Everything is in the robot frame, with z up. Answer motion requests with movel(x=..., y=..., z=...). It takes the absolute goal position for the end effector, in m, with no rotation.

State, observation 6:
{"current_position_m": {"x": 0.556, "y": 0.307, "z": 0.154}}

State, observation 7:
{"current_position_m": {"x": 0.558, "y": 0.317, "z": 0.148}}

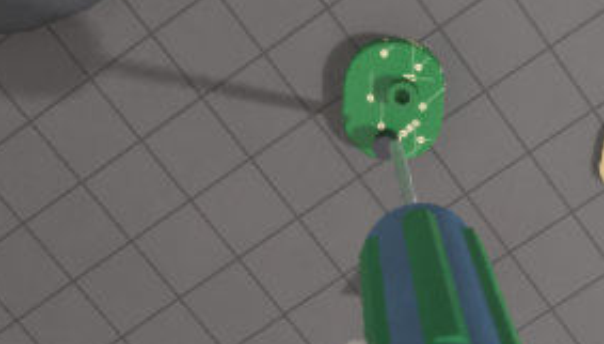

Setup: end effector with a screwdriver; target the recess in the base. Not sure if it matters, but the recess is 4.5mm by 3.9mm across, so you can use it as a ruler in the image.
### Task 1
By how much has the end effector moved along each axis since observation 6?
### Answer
{"x": 0.002, "y": 0.010, "z": -0.006}
